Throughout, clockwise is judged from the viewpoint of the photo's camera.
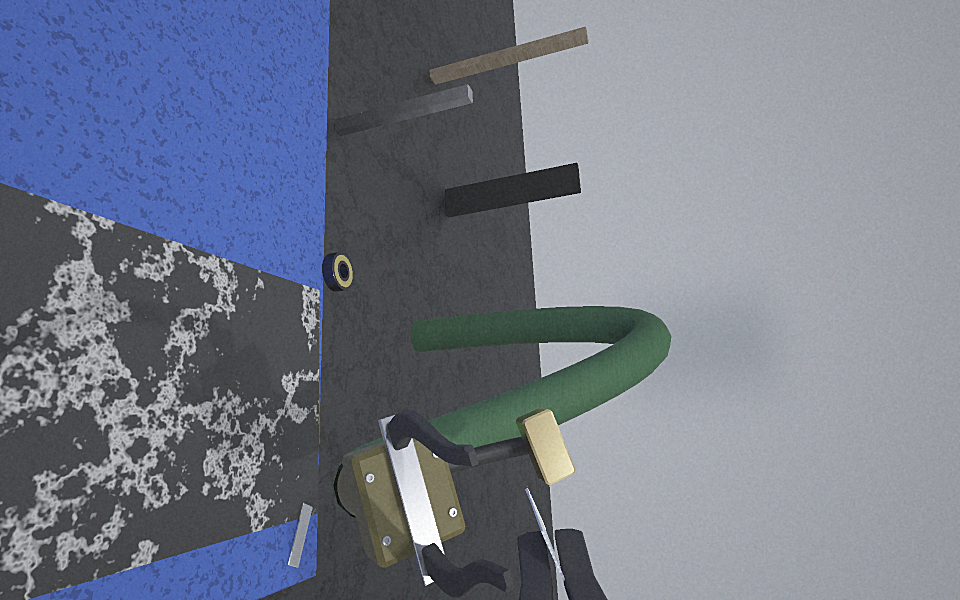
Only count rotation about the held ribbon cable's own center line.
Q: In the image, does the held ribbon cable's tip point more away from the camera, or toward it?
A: Away

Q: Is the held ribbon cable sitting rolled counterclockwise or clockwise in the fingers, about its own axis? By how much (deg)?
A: 19° counterclockwise

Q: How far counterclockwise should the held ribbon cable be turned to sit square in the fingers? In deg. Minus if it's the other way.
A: -19
